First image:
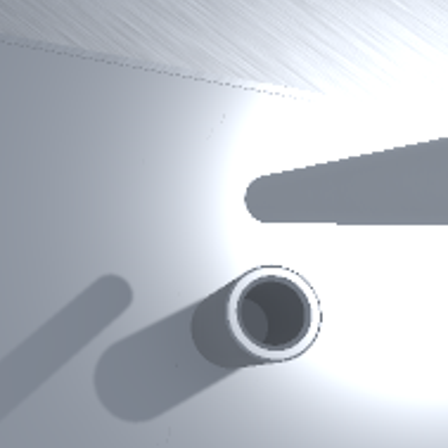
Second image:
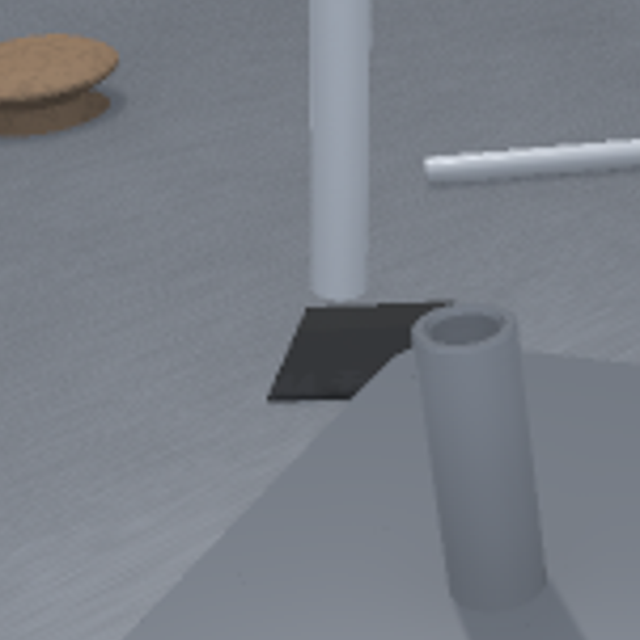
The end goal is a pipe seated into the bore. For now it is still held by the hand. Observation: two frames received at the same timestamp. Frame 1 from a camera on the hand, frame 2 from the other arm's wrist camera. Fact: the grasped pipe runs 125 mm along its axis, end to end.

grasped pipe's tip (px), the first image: x=269, y=199
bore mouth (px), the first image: x=273, y=312
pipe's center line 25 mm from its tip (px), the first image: x=316, y=194
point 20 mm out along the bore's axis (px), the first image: x=307, y=300
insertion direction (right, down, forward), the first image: [0.04, 0.25, 0.97]
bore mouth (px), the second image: x=464, y=325
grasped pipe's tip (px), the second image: x=339, y=287
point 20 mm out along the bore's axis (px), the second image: x=444, y=171
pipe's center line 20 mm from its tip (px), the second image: x=339, y=131
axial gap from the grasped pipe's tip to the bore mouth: 5.4 mm
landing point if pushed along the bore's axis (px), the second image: x=346, y=327
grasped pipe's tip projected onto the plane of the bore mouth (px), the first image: x=261, y=205
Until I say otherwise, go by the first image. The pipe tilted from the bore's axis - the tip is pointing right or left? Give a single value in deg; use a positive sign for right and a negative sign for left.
-1
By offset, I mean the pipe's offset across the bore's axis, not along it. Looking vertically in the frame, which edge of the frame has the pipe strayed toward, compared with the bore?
The top edge
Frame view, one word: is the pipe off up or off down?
up
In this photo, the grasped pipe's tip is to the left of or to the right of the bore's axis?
left
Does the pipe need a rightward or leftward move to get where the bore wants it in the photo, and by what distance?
Rightward, 0.8 mm
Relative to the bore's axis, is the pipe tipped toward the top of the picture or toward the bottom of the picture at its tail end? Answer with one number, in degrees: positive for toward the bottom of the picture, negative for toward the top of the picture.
9
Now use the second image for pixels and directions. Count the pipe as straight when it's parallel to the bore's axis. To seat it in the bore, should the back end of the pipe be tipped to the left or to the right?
left
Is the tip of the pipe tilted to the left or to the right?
The tip is tilted to the left.
